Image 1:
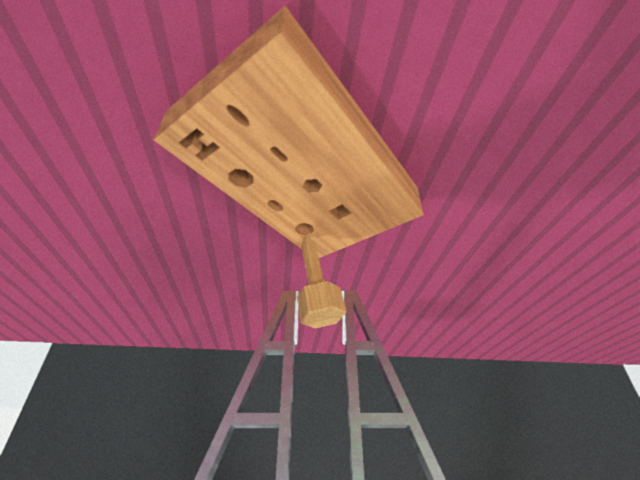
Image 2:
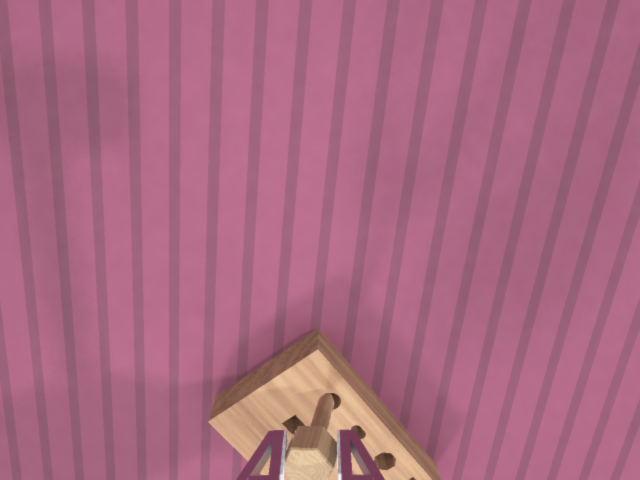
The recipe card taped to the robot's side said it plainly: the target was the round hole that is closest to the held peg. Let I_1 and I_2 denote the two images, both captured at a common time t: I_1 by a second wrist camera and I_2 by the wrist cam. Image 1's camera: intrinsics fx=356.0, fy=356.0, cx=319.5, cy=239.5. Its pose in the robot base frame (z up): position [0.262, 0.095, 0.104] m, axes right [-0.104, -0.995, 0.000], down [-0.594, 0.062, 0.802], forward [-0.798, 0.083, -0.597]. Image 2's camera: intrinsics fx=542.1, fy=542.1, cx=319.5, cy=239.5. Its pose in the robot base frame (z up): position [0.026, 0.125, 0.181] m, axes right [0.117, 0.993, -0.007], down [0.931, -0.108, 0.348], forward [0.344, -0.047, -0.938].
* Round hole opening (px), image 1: x=304, y=229
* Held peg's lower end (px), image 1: x=307, y=238
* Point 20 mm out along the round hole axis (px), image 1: x=303, y=271
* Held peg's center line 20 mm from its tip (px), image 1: x=315, y=280
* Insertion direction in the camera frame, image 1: [0.00, -0.80, 0.60]
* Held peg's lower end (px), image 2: x=328, y=396
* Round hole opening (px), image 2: x=330, y=401
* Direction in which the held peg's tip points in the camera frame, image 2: [0.19, -0.34, 0.92]
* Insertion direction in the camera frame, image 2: [0.01, -0.35, 0.94]
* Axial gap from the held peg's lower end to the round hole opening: 2 mm
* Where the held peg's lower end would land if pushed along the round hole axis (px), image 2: x=328, y=393
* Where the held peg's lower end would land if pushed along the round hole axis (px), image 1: x=307, y=234
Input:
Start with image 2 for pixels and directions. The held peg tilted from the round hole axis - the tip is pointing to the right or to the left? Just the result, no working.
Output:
Right
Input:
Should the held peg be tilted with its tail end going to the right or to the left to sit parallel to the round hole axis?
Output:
Right
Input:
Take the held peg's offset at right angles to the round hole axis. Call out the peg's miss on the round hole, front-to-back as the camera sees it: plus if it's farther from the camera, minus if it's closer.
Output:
-4 mm
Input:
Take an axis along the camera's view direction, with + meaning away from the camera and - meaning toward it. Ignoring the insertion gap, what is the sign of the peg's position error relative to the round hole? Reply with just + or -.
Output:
-
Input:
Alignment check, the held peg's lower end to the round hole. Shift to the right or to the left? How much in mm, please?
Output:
1 mm right
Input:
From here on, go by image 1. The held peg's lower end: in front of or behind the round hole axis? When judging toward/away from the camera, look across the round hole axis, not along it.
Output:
Behind
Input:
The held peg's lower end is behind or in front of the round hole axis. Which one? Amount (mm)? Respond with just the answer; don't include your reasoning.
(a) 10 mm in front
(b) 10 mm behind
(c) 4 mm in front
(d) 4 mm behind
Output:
d
